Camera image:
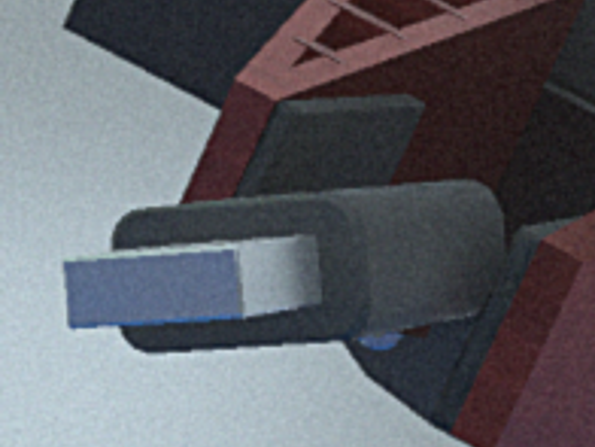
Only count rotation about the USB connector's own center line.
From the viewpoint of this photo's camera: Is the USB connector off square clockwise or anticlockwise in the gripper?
Anticlockwise
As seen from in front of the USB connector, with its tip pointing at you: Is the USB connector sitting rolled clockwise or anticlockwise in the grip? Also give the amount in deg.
Anticlockwise, 31 degrees
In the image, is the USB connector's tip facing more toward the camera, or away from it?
Toward
